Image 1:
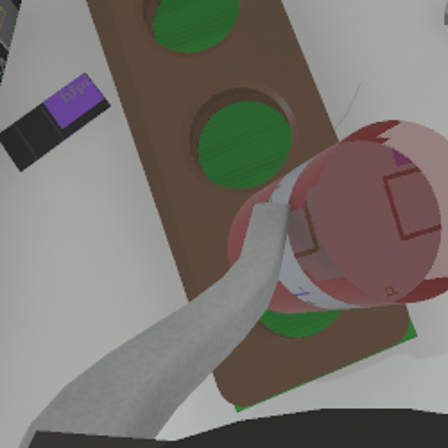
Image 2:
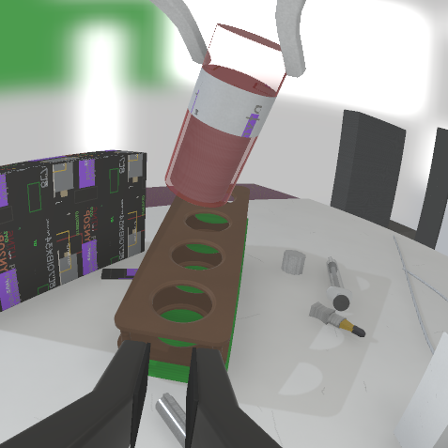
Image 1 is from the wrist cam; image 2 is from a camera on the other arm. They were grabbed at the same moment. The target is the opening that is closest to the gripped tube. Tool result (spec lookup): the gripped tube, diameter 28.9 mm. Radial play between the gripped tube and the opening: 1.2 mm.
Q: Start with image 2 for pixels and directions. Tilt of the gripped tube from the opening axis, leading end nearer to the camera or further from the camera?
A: Further
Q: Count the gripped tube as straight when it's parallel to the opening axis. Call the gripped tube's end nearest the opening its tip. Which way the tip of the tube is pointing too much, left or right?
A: It points too much to the left.
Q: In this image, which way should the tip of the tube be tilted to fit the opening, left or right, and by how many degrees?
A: Right, 16 degrees
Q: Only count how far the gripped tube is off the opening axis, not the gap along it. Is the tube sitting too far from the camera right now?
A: Yes
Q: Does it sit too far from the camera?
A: Yes.
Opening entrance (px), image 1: (294, 281)
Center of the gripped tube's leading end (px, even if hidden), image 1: (289, 247)
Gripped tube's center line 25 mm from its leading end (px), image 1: (320, 236)
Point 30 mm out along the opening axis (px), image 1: (287, 277)
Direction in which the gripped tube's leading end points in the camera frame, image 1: [-0.29, 0.30, 0.91]
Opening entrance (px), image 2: (182, 300)
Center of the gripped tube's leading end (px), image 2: (196, 188)
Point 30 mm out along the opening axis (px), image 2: (184, 250)
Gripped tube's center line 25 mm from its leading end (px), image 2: (215, 139)
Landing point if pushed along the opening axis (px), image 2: (191, 296)
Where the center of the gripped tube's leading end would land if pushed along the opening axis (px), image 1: (302, 263)
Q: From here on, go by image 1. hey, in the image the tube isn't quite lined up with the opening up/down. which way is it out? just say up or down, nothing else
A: up
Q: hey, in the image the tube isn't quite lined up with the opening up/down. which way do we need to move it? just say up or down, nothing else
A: down
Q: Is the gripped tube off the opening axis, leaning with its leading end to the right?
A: No
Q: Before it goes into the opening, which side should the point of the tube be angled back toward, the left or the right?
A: It should be angled back toward the right.
